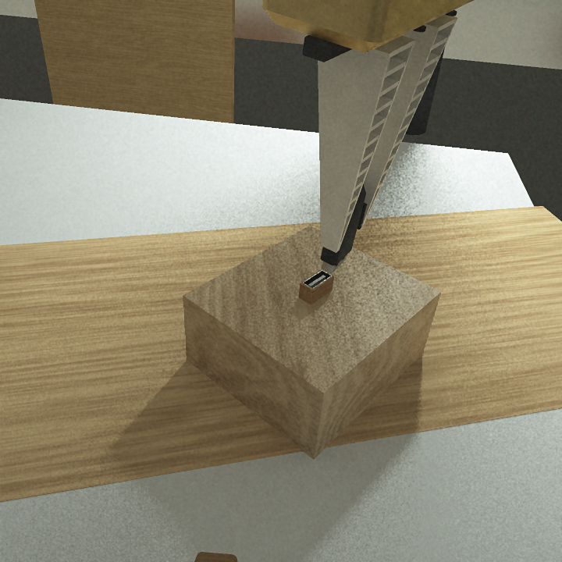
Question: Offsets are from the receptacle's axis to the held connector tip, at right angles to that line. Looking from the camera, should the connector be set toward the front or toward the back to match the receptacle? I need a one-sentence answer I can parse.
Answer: It should be set toward the back.

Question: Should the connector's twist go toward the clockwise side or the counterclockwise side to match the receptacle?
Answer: clockwise

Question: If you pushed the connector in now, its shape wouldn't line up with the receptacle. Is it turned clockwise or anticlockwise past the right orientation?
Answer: It's turned anticlockwise past it.

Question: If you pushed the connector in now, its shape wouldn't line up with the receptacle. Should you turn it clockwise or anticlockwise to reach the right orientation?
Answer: Turn it clockwise.

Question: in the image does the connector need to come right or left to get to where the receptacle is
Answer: left

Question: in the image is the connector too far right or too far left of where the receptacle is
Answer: too far right

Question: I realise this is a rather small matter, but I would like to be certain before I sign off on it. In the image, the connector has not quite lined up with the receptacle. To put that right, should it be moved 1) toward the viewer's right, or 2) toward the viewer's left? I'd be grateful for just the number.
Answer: 2

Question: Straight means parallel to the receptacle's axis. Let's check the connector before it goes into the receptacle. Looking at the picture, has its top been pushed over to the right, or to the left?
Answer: Right

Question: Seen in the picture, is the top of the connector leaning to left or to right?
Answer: right
